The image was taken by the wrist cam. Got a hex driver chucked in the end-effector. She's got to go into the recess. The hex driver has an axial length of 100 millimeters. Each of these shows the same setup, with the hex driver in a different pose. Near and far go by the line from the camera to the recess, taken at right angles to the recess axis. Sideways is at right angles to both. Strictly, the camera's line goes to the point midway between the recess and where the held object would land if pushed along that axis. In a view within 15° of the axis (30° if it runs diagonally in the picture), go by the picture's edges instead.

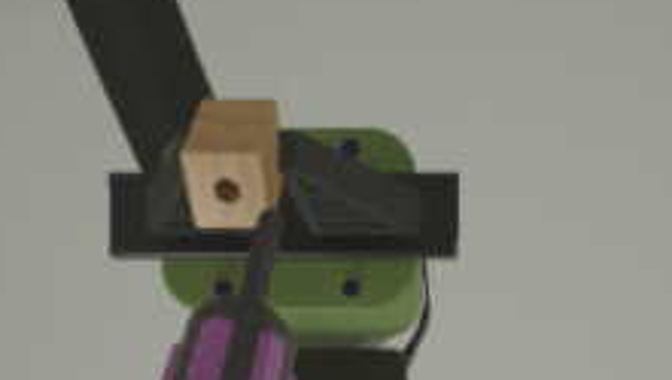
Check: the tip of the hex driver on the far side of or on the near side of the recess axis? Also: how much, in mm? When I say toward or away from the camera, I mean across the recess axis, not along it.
0.9 mm to the far side

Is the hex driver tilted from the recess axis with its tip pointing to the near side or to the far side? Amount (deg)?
0.0 deg
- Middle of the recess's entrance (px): [227, 191]
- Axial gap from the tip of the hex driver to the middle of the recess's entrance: 2.2 mm

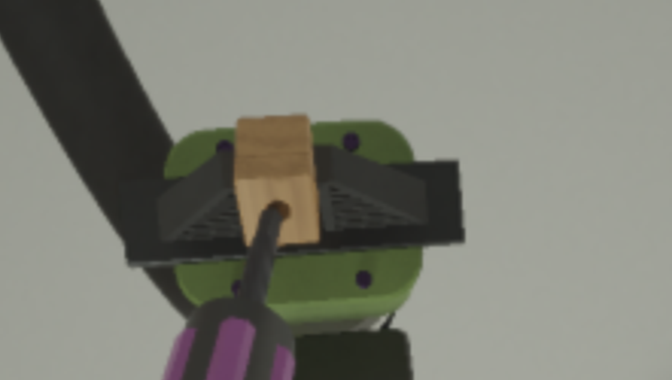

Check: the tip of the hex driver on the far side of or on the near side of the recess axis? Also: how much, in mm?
3.4 mm to the near side

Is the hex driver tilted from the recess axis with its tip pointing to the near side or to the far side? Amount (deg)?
3.1 deg to the far side
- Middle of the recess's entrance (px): [278, 211]
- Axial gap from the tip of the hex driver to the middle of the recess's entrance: 7.3 mm

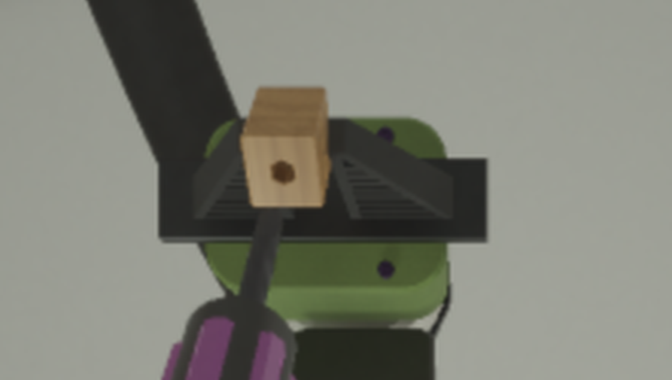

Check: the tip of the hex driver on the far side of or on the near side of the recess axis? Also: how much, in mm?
0.0 mm

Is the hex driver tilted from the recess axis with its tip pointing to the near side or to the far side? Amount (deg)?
0.0 deg
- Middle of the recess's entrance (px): [282, 172]
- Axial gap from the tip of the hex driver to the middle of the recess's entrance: 18.0 mm

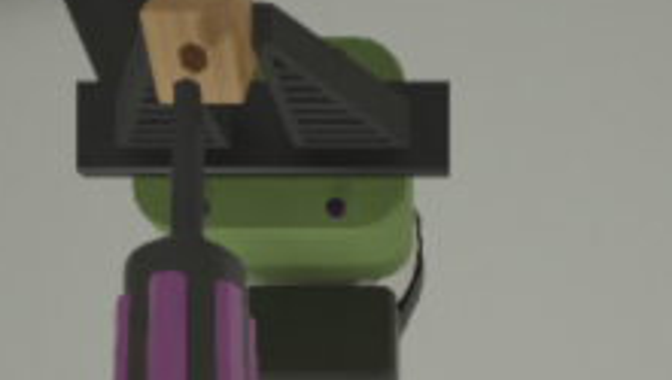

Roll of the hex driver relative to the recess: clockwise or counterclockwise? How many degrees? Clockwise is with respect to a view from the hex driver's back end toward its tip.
3.1 deg clockwise

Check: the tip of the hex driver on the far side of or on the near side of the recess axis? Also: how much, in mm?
1.2 mm to the far side

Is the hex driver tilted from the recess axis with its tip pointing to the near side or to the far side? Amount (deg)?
13.5 deg to the near side
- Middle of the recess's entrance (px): [193, 58]
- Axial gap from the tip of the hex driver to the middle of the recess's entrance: 8.5 mm

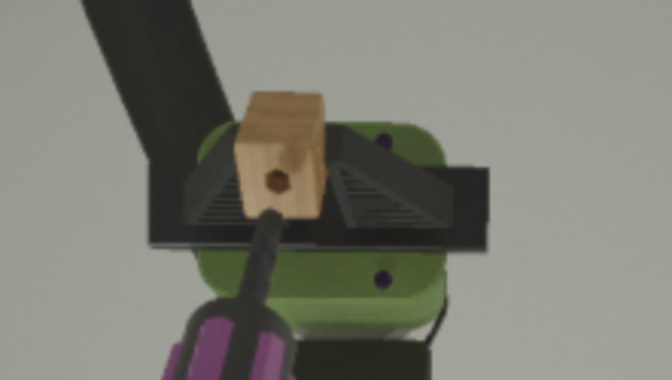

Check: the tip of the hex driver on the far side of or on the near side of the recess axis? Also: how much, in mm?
2.7 mm to the far side

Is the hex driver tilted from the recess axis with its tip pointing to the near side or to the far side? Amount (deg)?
0.0 deg
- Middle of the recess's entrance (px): [277, 181]
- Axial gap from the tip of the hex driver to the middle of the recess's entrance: 9.1 mm

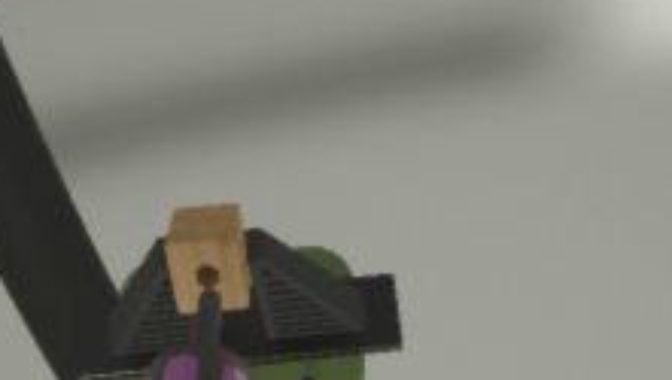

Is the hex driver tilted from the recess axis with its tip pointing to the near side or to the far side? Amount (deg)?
0.0 deg
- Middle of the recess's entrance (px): [207, 276]
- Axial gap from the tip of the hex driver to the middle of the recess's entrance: 11.7 mm

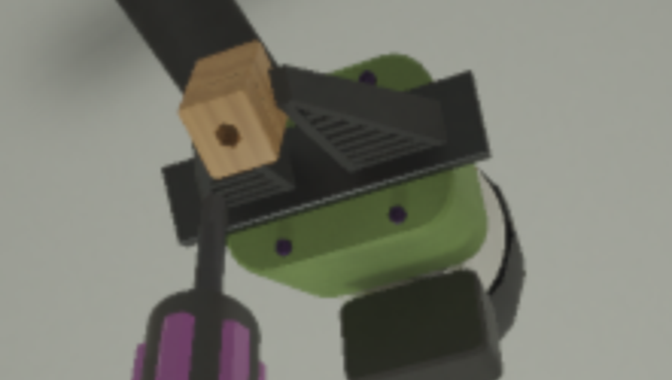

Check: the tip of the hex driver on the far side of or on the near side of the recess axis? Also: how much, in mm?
2.1 mm to the far side
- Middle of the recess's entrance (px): [228, 135]
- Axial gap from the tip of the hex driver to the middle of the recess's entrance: 22.1 mm

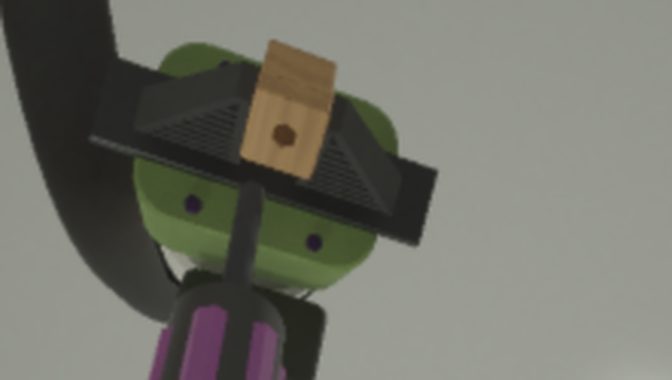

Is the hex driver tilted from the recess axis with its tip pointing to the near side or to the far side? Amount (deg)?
1.7 deg to the near side
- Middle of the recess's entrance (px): [284, 135]
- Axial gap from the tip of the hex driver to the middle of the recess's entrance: 23.1 mm
